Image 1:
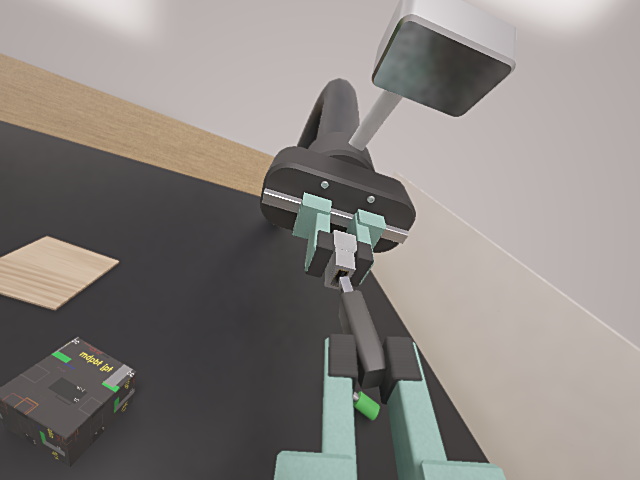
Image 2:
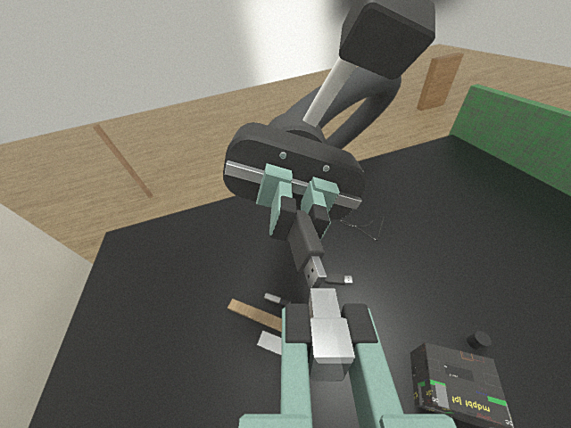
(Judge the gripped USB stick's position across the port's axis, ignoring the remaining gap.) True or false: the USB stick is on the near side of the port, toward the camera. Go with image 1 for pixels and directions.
True
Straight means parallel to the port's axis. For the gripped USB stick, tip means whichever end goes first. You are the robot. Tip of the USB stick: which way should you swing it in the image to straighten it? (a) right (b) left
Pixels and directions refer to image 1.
a
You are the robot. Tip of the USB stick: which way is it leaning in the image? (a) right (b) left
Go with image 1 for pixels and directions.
b
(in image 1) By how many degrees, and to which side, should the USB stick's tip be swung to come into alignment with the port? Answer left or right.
12.3 degrees, right
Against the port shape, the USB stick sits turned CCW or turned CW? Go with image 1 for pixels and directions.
CCW
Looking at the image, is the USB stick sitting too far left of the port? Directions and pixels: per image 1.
No
